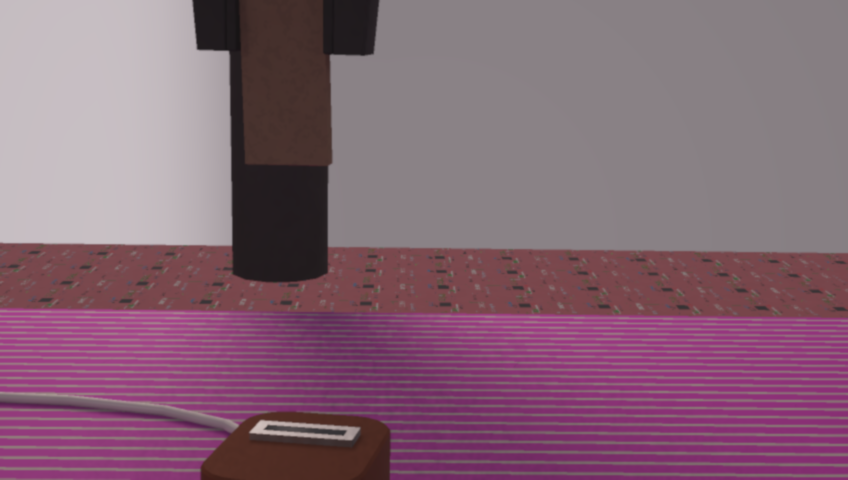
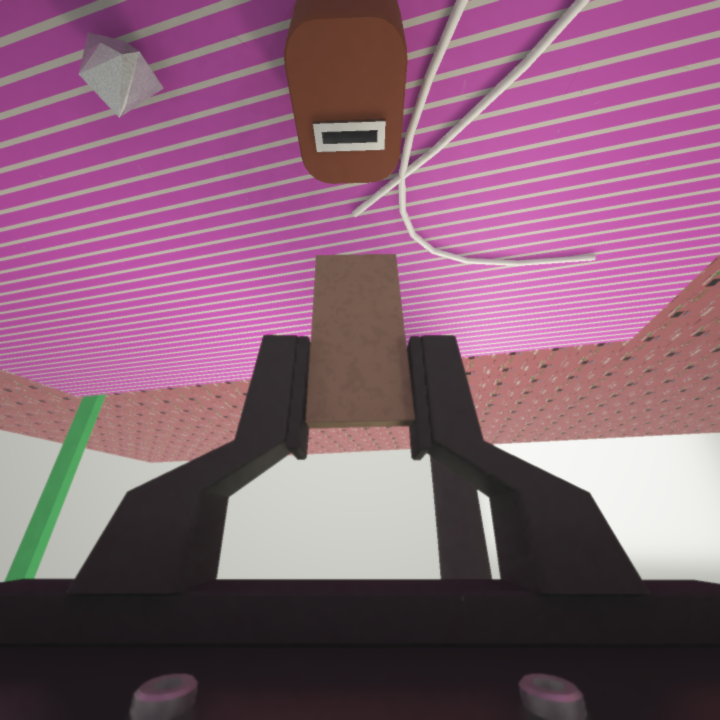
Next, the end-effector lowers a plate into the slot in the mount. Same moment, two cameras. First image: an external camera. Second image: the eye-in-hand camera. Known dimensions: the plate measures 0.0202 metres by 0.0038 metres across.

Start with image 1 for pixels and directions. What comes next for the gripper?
Move the plate 4 mm right and 4 mm away from the camera. Then slide it straight in.
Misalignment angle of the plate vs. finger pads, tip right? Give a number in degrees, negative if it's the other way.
1.5
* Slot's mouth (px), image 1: [305, 430]
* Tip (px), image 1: [288, 164]
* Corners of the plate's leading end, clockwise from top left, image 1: [245, 164], [250, 161], [332, 163], [328, 166]
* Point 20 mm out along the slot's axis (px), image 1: [305, 352]
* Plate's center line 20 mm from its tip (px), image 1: [286, 78]
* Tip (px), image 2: [356, 259]
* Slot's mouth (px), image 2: [349, 137]
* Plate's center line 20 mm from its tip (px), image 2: [357, 322]
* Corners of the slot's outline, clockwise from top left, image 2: [321, 131], [377, 129], [377, 142], [322, 144]
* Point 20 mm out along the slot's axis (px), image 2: [349, 169]
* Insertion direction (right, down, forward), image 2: [-0.01, -0.89, 0.47]
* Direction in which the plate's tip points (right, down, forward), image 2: [-0.02, -0.87, 0.49]
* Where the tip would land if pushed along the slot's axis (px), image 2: [355, 120]
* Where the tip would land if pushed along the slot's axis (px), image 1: [290, 436]
